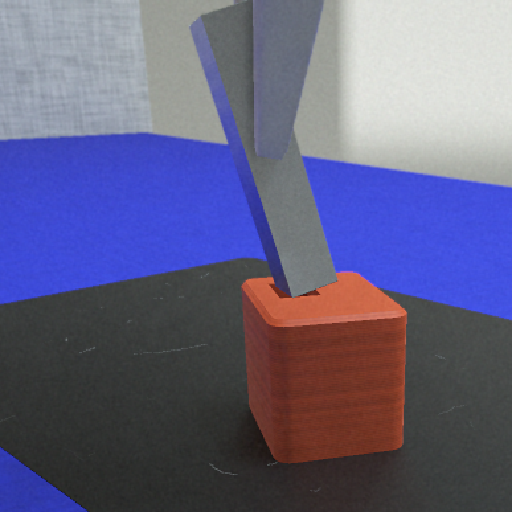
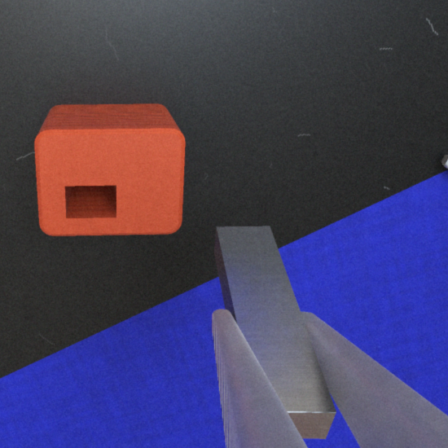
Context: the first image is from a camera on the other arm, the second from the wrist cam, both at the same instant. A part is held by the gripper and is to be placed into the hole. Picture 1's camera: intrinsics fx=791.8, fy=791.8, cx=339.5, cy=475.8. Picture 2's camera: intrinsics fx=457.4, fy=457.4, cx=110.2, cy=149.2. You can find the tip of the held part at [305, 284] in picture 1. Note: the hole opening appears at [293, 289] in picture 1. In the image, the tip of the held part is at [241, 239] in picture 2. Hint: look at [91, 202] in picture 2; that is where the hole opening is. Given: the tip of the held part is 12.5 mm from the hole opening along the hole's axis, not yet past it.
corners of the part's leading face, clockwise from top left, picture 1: [275, 286], [317, 270], [338, 281], [292, 298]
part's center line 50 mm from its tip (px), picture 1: [226, 31]
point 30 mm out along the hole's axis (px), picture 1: [290, 173]
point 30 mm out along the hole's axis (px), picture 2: [88, 249]
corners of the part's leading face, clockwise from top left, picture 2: [216, 226], [269, 225], [265, 251], [213, 251]
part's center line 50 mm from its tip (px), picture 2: [287, 409]
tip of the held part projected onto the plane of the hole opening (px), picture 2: [230, 220]
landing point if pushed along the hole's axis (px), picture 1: [307, 339]
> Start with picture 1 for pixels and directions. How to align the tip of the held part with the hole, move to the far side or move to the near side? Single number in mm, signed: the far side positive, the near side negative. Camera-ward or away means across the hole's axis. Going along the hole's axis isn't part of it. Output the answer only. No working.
45.6
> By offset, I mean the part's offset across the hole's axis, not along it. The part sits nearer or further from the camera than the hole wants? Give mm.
Nearer, 45.6 mm.
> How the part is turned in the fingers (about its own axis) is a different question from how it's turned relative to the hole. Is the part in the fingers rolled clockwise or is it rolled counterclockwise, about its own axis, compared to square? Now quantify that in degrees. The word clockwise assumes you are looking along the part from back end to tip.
counterclockwise, 2°
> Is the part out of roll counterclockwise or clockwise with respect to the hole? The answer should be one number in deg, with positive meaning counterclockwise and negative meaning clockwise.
3
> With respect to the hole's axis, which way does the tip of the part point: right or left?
right
